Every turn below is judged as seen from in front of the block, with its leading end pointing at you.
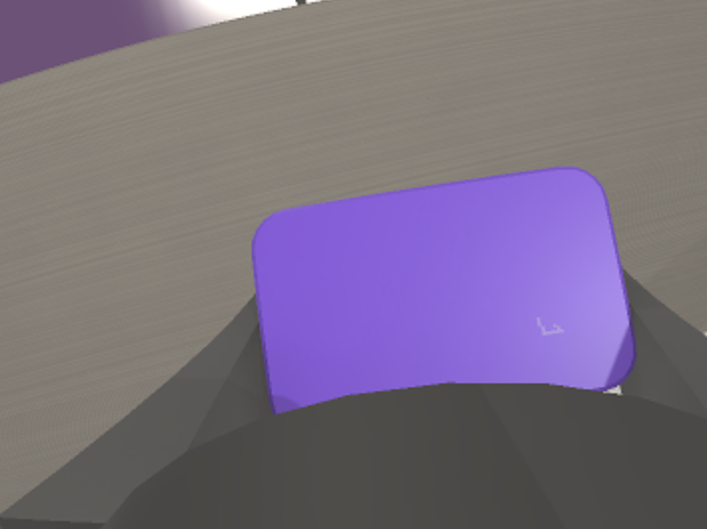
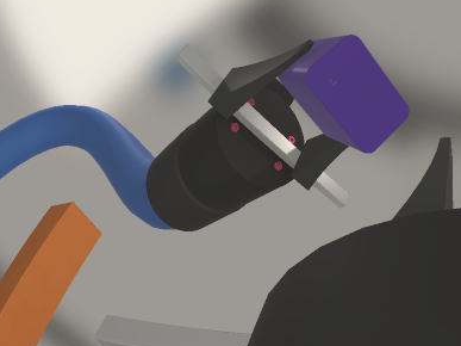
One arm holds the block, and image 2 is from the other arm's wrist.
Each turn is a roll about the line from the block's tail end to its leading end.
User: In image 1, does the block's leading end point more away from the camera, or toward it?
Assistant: away
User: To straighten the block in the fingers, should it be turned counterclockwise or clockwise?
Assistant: counterclockwise
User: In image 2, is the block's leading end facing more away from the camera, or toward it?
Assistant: toward
